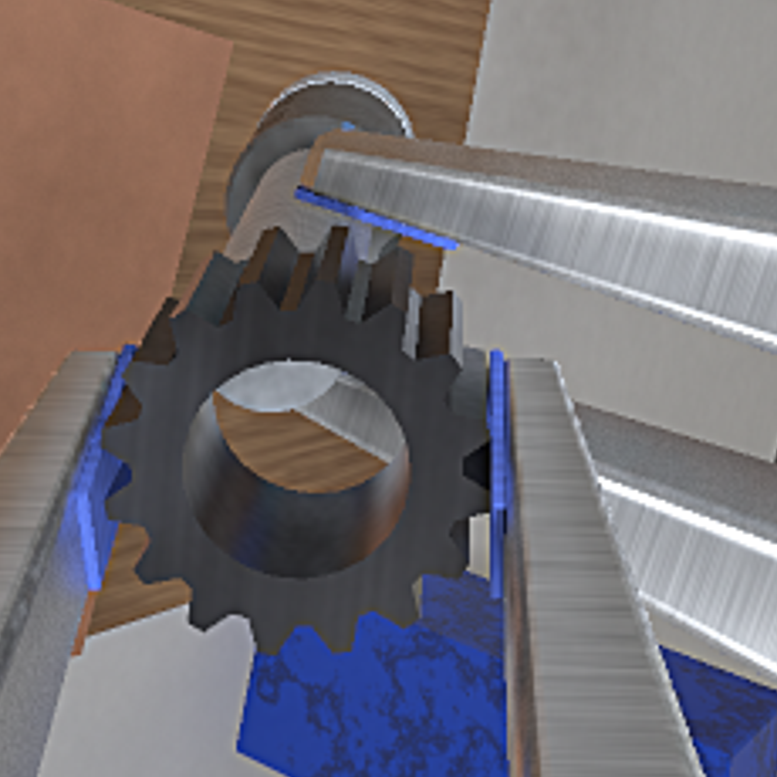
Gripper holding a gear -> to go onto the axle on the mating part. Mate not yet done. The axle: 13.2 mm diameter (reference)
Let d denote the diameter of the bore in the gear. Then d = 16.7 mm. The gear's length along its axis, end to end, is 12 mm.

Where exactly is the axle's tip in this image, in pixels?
[270, 334]
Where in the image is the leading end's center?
[314, 395]
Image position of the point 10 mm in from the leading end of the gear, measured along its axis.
[299, 455]
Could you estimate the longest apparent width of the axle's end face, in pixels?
160 px
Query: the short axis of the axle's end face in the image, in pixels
155 px
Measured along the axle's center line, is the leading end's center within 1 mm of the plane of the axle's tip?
Yes
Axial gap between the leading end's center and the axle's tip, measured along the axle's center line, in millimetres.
0.7 mm
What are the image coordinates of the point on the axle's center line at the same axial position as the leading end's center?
[269, 337]
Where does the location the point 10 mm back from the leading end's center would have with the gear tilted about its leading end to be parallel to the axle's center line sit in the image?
[301, 450]
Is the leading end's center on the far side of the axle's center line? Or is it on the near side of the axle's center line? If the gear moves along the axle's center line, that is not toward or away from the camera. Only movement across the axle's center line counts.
Far side
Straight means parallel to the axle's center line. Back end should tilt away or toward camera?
toward
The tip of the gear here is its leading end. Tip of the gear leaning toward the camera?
Yes
